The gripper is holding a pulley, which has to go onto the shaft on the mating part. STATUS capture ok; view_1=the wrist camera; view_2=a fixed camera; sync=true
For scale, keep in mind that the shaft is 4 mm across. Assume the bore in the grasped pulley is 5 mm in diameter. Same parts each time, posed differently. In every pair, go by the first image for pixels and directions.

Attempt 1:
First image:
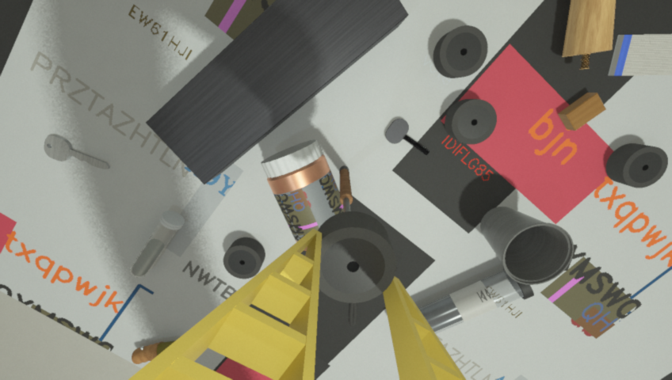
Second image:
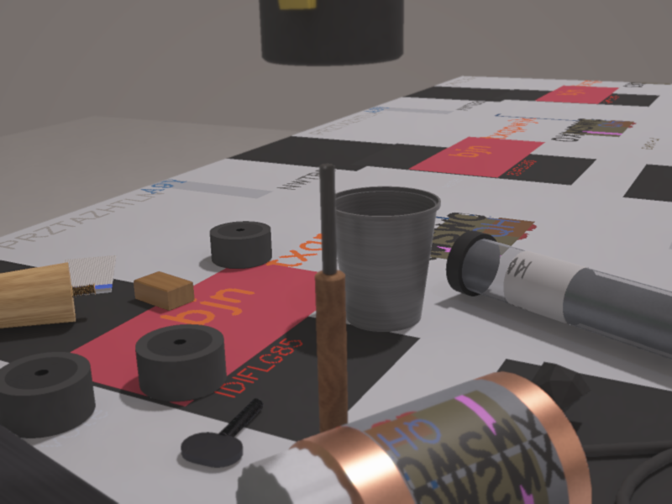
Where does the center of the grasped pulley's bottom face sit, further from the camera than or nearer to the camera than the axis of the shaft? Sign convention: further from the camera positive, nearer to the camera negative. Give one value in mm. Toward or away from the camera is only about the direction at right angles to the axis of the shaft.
+3
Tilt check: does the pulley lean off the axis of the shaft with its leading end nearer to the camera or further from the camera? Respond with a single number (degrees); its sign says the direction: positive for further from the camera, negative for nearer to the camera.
0
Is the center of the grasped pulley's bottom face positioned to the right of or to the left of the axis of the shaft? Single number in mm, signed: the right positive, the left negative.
+1
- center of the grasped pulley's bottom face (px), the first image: [351, 245]
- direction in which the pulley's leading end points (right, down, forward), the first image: [0.02, -0.30, 0.95]
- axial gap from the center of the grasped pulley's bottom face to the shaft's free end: 26 mm

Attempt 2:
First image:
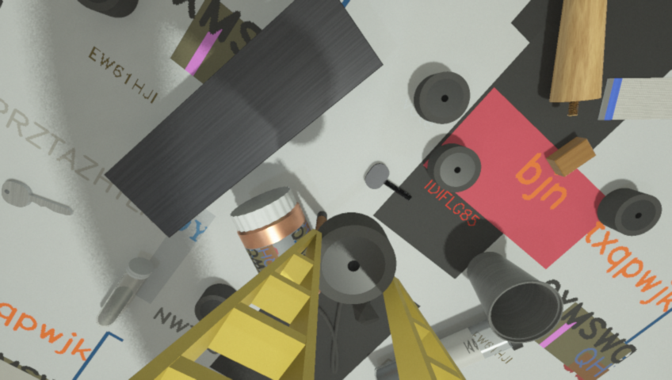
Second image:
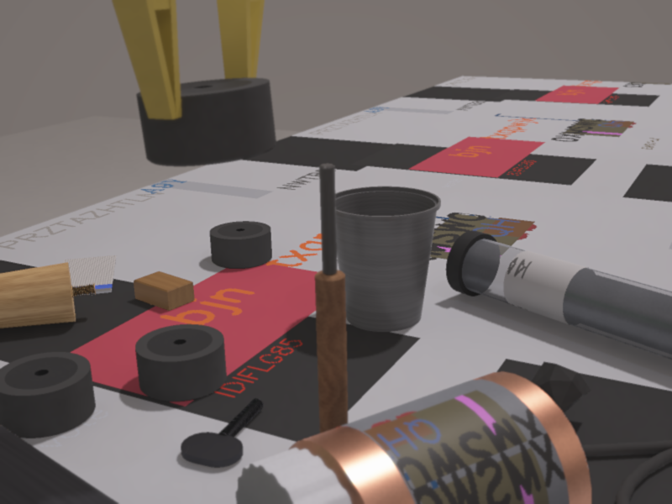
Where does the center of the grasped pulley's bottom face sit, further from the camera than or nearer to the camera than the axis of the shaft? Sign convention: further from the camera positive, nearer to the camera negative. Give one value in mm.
-29
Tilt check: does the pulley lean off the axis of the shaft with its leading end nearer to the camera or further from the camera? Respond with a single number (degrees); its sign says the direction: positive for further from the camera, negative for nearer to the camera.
+3
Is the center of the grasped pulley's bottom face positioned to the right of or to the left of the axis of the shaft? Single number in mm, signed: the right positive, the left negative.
+17
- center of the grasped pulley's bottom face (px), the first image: [350, 247]
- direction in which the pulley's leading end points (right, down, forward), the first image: [-0.03, -0.23, 0.97]
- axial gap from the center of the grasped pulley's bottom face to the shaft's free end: 1 mm

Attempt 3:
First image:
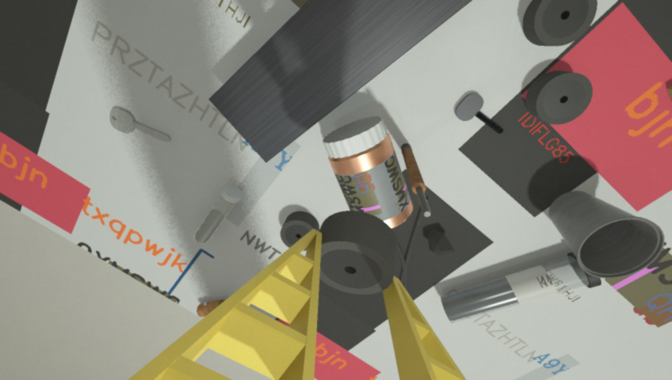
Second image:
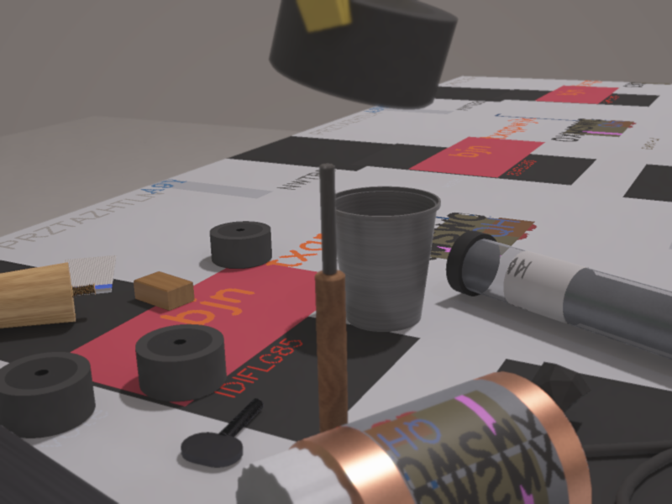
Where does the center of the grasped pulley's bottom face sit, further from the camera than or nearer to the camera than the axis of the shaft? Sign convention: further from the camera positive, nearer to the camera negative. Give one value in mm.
-7
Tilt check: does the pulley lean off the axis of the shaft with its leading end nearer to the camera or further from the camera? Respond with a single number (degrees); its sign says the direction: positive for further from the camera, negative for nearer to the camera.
-12
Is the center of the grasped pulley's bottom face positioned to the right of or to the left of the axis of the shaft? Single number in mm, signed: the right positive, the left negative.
-34
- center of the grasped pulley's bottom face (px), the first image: [357, 237]
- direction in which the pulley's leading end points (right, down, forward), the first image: [0.23, -0.63, 0.74]
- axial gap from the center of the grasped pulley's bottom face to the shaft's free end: 25 mm
